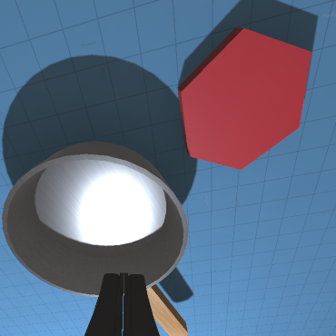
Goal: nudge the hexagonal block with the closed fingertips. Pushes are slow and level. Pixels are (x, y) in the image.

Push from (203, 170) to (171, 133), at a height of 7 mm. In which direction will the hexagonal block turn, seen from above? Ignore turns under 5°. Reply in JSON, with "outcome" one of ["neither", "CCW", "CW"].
{"outcome": "CW"}
